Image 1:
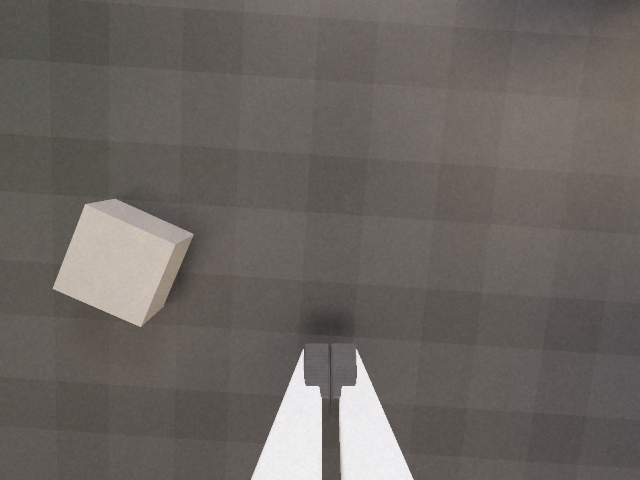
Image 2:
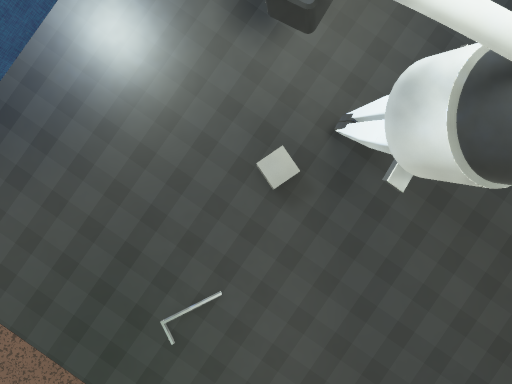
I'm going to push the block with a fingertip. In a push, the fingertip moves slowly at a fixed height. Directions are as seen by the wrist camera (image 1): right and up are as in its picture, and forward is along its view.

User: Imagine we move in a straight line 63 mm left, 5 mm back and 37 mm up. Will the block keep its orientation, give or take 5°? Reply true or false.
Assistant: false

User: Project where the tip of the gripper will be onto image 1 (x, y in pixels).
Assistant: [143, 247]

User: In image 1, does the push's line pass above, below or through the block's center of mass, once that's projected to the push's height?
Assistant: Above it
